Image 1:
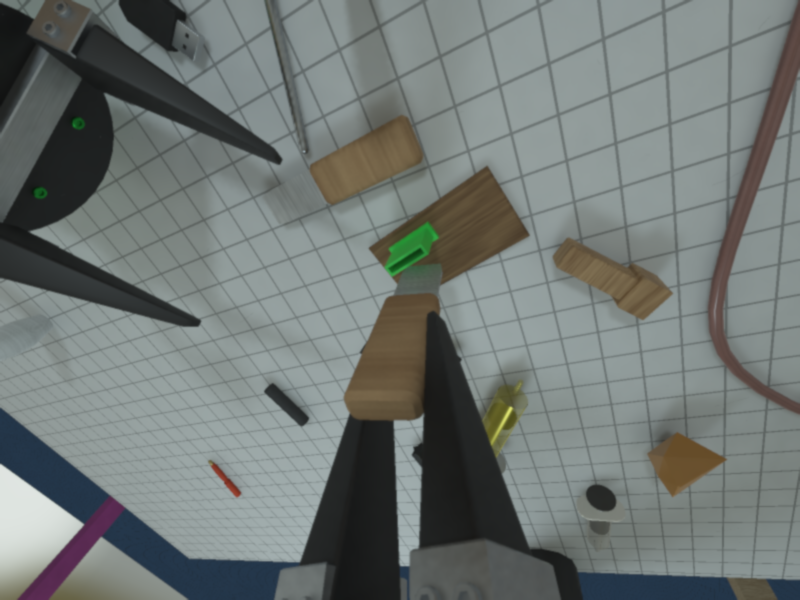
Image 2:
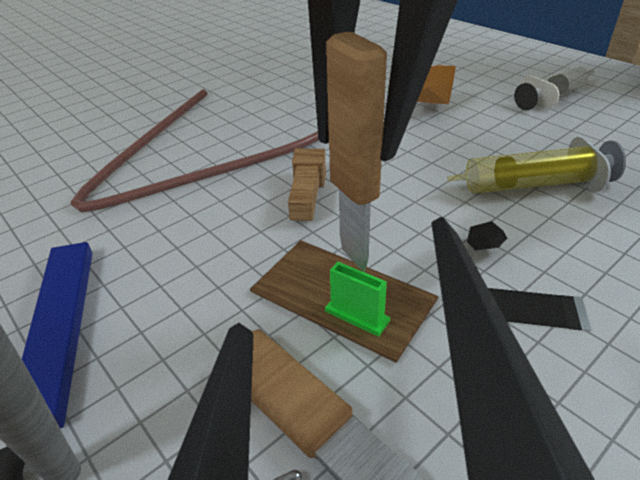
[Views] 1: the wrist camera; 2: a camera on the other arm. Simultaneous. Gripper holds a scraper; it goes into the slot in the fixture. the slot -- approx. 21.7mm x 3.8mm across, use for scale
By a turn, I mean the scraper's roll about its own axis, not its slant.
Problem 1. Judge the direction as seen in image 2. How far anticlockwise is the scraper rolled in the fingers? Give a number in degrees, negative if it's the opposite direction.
-27
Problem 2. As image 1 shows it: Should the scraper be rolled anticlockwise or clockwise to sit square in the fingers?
Anticlockwise
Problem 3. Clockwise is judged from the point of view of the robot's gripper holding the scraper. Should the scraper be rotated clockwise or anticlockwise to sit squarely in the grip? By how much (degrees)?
27° anticlockwise
